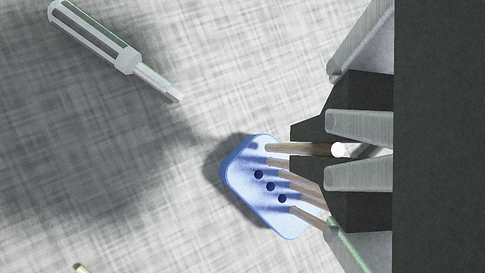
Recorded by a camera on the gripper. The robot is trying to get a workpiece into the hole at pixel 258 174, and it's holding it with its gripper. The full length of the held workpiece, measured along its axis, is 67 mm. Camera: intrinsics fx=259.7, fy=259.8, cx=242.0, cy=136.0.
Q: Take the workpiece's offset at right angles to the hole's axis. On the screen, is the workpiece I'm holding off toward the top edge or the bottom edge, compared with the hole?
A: top

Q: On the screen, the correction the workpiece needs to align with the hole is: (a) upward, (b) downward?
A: (b) downward
